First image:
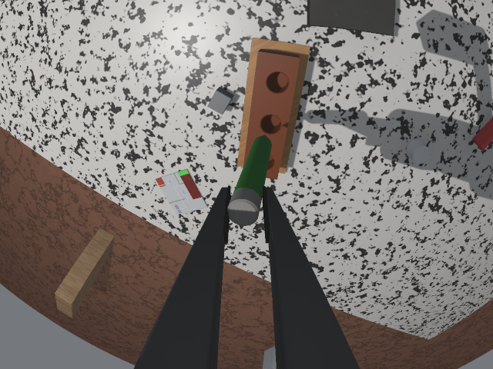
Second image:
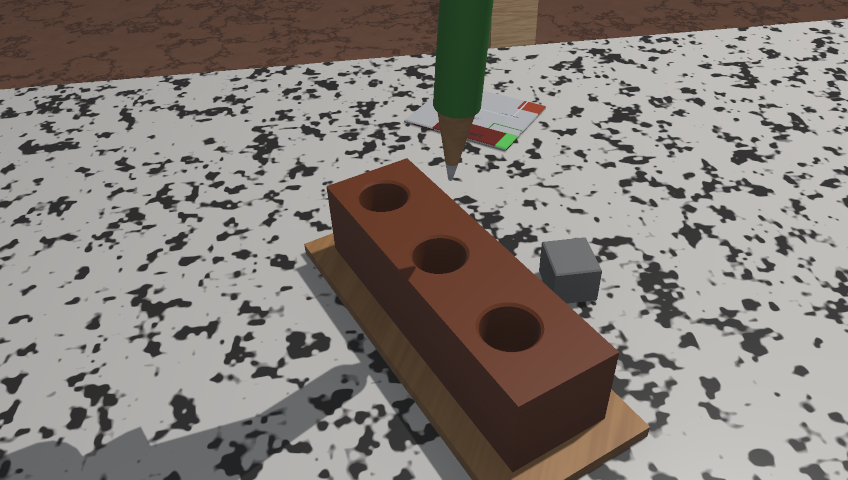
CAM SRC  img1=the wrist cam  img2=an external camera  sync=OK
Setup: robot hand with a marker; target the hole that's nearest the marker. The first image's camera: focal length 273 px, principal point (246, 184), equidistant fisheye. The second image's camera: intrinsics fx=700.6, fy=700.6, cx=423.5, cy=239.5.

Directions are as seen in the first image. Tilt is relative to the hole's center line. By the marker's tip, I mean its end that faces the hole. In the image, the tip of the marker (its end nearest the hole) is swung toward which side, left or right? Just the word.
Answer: right
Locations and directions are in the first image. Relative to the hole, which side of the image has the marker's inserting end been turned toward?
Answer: Right
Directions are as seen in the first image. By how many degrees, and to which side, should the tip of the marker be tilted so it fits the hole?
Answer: 2° to the left
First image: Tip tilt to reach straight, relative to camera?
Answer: 6° toward the camera.
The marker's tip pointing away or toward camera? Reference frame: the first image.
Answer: away
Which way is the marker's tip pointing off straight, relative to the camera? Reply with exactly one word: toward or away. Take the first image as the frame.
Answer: away
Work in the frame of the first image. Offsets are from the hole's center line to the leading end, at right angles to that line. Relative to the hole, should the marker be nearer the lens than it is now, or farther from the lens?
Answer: Farther
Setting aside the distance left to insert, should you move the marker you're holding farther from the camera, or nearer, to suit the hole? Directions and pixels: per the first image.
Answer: Farther
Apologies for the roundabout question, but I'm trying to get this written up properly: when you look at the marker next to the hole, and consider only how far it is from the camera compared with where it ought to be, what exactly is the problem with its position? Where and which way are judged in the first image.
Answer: It's too close to the camera
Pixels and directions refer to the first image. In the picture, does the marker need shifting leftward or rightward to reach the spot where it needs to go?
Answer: It needs shifting rightward.
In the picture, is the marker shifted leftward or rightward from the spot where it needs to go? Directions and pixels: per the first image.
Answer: It's shifted leftward.
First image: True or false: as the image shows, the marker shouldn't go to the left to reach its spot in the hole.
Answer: True
